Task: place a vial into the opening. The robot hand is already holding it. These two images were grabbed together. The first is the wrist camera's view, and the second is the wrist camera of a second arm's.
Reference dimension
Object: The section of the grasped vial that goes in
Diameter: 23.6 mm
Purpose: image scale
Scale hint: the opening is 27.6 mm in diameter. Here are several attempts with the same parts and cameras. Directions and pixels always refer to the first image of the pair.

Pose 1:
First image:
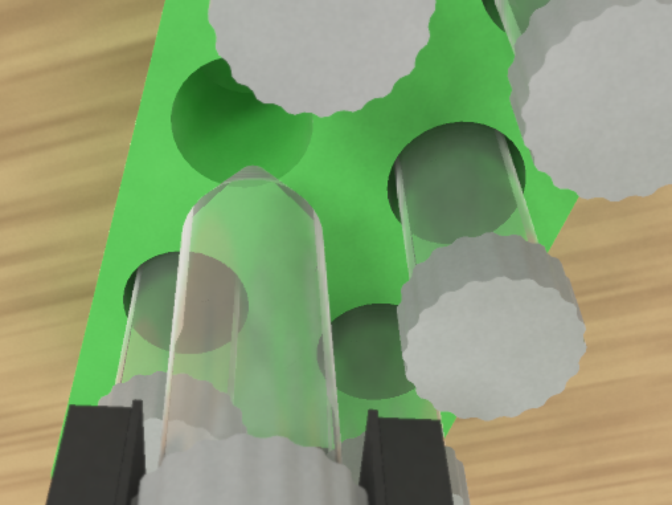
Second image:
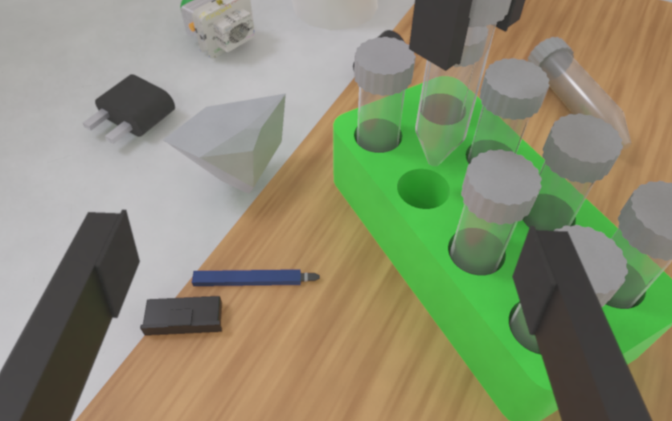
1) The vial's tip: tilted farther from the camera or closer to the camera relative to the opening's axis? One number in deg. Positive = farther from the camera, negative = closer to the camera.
0
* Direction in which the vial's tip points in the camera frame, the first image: [0.00, -0.64, 0.77]
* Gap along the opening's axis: 0.019 m

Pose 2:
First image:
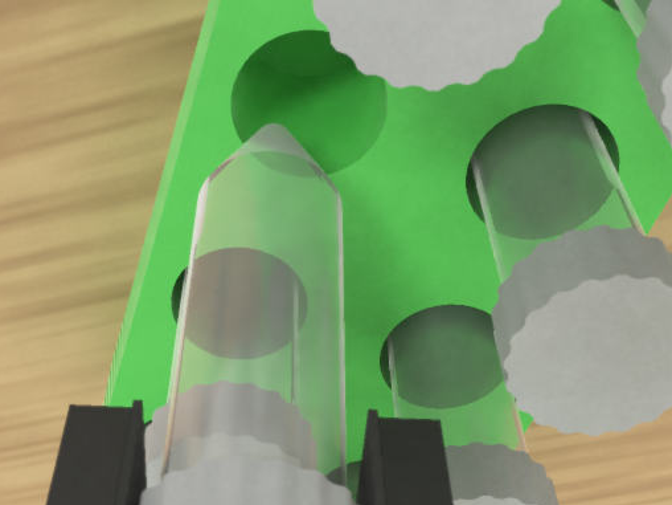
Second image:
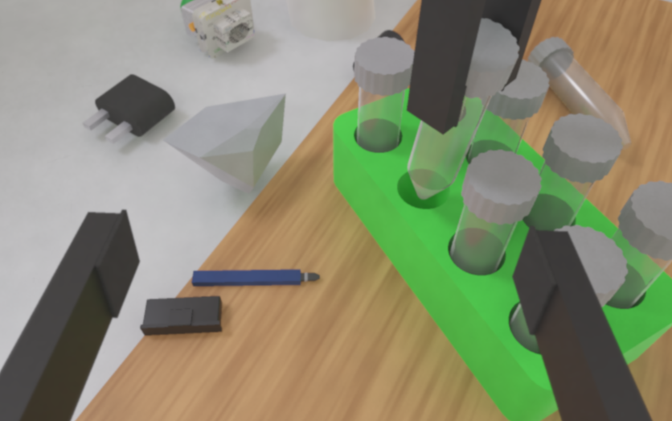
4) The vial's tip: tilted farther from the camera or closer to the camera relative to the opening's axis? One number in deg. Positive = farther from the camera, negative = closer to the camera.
-7
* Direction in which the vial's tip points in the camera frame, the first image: [0.04, -0.73, 0.68]
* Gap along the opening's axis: 0.004 m

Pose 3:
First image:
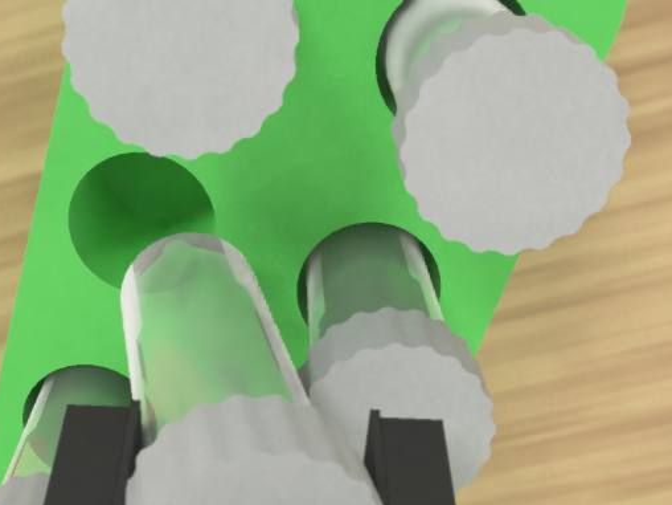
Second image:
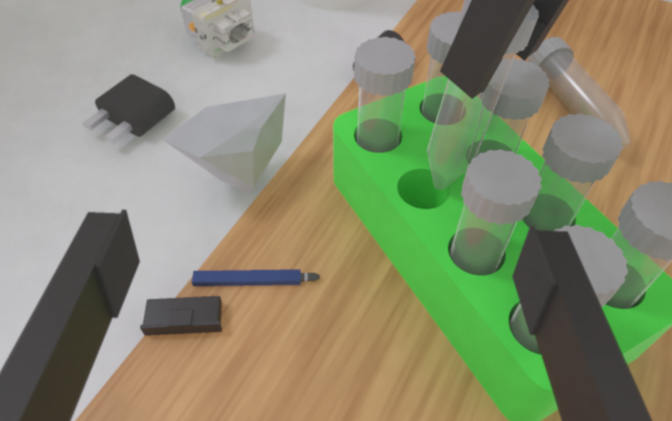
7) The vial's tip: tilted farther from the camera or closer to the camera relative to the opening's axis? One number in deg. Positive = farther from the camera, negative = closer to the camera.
+3
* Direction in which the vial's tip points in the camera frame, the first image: [-0.16, -0.46, 0.87]
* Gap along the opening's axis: 0.001 m

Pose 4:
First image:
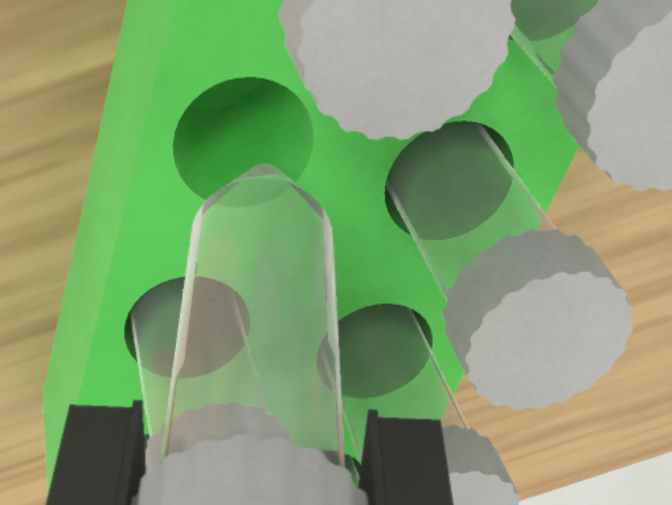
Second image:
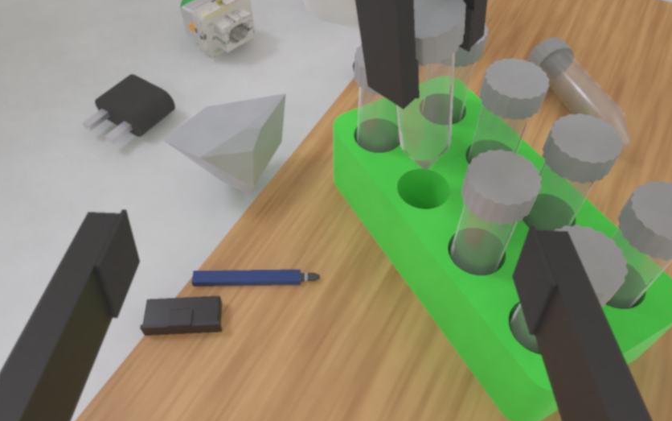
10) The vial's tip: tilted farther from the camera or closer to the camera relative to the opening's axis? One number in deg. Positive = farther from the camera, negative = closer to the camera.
+4
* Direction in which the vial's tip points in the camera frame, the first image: [0.02, -0.65, 0.76]
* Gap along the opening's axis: 0.016 m

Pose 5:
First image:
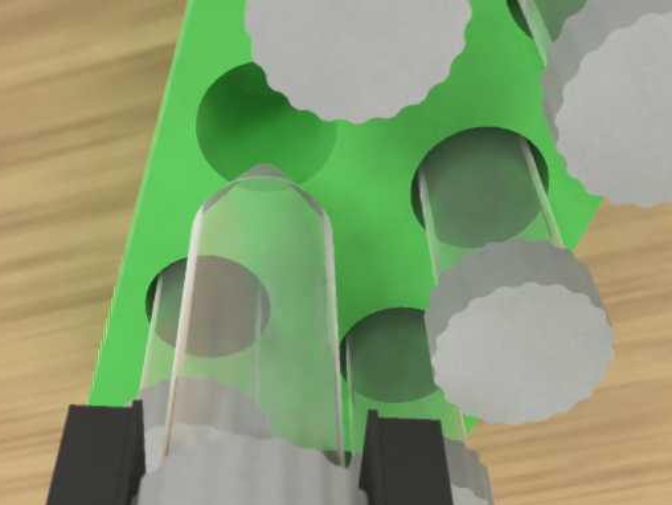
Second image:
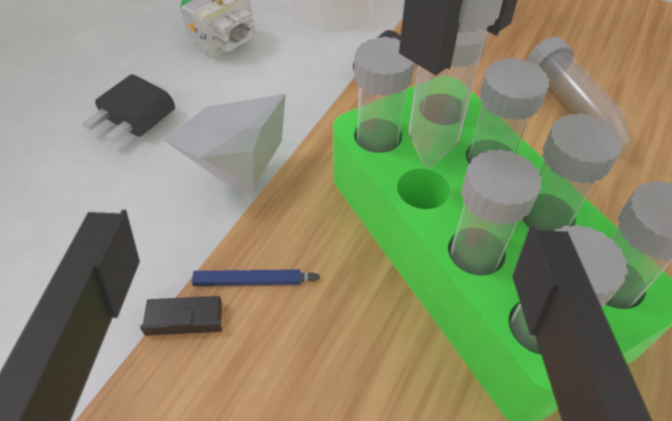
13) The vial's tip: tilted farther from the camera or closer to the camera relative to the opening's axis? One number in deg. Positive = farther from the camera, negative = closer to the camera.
0
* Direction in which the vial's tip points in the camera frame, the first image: [0.02, -0.65, 0.76]
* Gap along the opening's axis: 0.019 m
